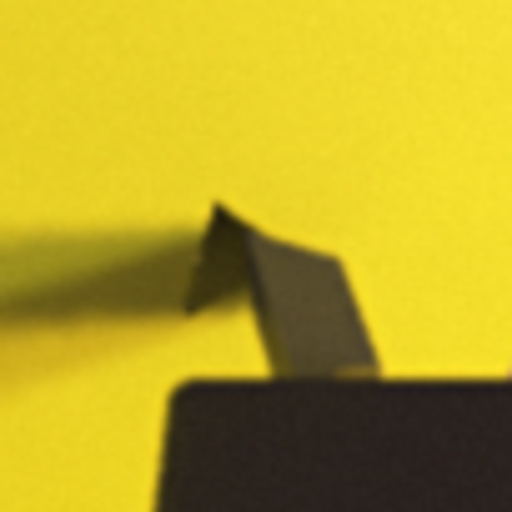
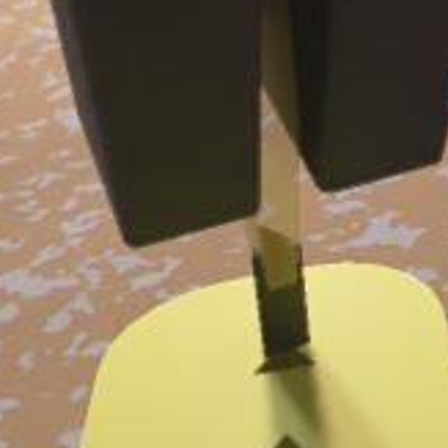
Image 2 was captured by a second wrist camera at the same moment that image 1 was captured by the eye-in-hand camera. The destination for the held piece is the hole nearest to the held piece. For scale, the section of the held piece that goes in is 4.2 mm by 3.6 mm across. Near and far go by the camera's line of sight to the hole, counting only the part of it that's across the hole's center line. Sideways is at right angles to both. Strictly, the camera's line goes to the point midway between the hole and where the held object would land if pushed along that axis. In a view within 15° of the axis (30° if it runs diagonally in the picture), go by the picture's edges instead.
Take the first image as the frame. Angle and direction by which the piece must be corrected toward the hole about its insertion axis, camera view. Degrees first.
19° clockwise
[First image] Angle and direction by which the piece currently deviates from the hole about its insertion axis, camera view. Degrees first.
19° counterclockwise
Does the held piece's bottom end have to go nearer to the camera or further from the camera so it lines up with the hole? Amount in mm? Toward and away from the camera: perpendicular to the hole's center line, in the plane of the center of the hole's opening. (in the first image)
1.2 mm nearer
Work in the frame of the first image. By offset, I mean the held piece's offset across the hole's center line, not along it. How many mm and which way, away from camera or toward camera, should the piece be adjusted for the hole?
1.2 mm toward the camera.
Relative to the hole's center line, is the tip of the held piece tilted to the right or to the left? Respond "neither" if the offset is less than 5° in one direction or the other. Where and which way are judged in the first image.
right
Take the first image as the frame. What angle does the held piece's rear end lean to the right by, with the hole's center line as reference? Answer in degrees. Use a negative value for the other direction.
-11
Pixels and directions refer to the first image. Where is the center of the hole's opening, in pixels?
x=232, y=260
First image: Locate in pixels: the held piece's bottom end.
x=279, y=266
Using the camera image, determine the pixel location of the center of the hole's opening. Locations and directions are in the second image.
x=284, y=359
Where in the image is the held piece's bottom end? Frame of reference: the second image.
x=282, y=342
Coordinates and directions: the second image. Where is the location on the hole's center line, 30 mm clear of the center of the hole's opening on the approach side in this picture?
x=201, y=14
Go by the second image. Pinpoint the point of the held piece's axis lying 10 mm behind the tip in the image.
x=271, y=246
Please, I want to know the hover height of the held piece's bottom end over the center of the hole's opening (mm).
0.5
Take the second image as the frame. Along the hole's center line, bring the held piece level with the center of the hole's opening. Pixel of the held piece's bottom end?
x=283, y=347
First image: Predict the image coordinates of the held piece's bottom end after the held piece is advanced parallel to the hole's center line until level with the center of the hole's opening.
x=274, y=259
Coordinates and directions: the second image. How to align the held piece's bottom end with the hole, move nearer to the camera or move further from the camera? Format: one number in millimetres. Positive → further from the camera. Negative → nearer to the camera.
-1.8
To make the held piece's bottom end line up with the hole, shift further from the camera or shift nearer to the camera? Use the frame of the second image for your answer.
nearer
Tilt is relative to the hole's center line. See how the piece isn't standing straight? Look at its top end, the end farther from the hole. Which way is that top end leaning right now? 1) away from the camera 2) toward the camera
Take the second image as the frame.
2
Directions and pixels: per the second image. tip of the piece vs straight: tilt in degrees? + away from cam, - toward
+10°
